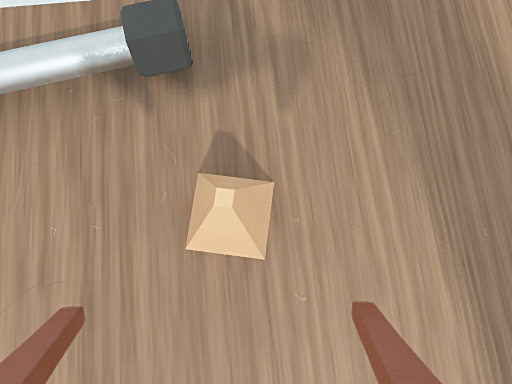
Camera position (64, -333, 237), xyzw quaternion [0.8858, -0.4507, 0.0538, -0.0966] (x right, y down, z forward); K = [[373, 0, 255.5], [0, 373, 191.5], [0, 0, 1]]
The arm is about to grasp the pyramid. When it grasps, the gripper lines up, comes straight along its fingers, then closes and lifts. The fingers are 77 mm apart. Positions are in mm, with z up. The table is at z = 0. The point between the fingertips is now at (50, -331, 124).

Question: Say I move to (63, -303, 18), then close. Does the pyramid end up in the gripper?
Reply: No.
